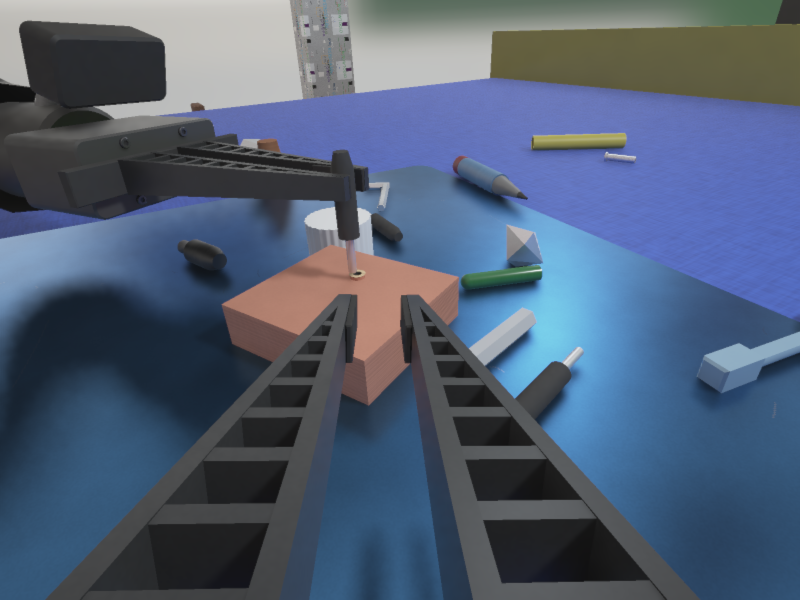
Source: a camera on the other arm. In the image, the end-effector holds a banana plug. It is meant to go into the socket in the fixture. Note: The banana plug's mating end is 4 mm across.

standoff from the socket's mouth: 1.4 mm
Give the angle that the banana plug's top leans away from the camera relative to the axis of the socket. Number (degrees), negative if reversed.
0.0
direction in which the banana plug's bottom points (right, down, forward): [0.04, 0.86, 0.51]
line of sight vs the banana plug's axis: 63.3°
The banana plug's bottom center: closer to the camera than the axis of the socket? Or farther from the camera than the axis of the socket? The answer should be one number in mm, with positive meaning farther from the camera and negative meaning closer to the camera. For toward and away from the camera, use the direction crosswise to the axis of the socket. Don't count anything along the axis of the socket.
-1.1
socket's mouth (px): [357, 273]
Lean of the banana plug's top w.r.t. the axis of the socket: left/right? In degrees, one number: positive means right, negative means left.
0.0
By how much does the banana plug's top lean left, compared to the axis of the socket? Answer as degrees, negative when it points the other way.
0.0
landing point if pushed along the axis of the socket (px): [353, 274]
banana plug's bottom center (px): [352, 272]
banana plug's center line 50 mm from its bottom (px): [341, 164]
